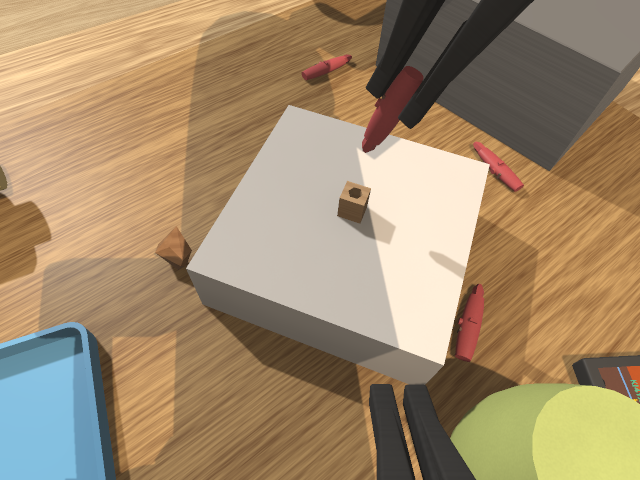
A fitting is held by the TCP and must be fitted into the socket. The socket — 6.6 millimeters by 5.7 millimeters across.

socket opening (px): (355, 193)
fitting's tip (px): (365, 150)
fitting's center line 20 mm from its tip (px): (386, 117)
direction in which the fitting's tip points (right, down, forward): [-0.30, 0.44, 0.85]
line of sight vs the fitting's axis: 45 degrees
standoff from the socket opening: 21.0 mm
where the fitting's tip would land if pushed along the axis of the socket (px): (359, 183)
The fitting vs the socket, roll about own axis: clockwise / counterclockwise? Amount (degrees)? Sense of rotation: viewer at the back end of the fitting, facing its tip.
6 degrees clockwise
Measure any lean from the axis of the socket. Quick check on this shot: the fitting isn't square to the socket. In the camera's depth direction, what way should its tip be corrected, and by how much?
Toward the camera, 2°
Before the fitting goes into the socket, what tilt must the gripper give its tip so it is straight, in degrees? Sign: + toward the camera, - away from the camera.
+2°
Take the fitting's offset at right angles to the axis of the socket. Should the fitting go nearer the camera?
Yes
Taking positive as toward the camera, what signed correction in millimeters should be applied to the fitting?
+5.9 mm
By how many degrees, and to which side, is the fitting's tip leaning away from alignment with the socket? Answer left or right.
16 degrees, left
